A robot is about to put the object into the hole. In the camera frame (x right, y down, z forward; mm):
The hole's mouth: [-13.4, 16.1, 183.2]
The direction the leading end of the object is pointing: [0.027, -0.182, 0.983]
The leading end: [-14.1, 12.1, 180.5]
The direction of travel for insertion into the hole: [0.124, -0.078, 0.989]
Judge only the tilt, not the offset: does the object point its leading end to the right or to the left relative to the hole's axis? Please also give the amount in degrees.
5° left
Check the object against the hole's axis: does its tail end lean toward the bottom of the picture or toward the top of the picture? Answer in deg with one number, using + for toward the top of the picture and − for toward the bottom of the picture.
-6
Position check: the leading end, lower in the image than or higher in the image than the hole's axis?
Higher
